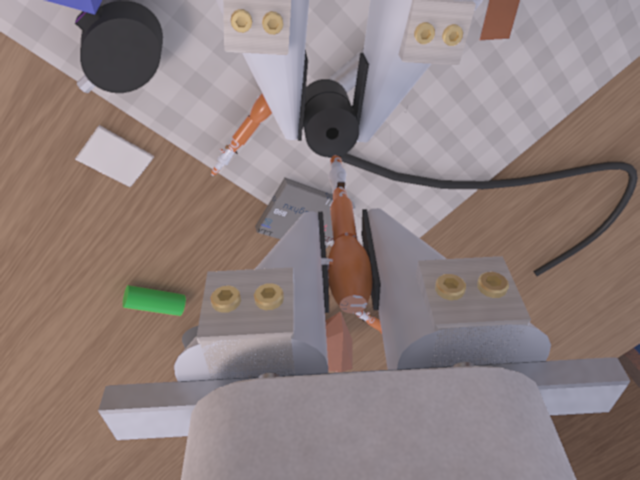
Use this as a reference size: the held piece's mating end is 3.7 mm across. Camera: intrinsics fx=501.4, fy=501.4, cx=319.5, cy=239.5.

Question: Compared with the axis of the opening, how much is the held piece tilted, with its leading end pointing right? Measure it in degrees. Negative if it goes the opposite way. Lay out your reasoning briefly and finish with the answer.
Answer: Leading end at (335, 157)
50 mm back along its center line: (349, 270)
If it were straight, that would be at (363, 263)
The difference has a component of 15.6 px left
At about 4.15 px/mm, that's 15.6 / 4.15 = 3.8 mm
Its rear end leans asin(3.8 / 50) = 4° that way, so its leading end points right
Answer: +4
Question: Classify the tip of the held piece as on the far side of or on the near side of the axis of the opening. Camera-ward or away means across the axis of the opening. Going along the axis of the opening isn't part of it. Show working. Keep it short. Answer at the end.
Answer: Leading end at (335, 157), opening at (332, 133)
Gap along the axis ≈ 5.7 mm
Pushed straight in, it lands at (332, 148)
Its miss has a component of 13.9 px to the far side
Scale that way ≈ 2.75 px/mm
Offset = 13.9 / 2.75 = 5.1 mm
Answer: Far side
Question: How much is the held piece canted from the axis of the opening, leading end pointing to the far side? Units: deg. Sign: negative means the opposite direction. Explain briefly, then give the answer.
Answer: If it were straight, the held piece would be seen about 32° from end-on
It's seen about 33° from end-on
Its rear end leans 33 - 32 = 1° to the far side, so its leading end points to the near side
Answer: -1
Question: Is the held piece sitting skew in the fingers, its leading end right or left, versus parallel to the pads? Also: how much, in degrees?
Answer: 0°
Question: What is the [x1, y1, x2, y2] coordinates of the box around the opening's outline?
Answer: [325, 127, 338, 139]
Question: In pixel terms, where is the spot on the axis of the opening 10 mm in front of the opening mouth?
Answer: (336, 149)
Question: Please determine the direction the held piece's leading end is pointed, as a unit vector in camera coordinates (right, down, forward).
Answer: [-0.05, -0.67, 0.74]
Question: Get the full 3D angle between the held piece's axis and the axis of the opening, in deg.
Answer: 5
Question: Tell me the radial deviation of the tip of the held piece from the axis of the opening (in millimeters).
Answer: 5.2
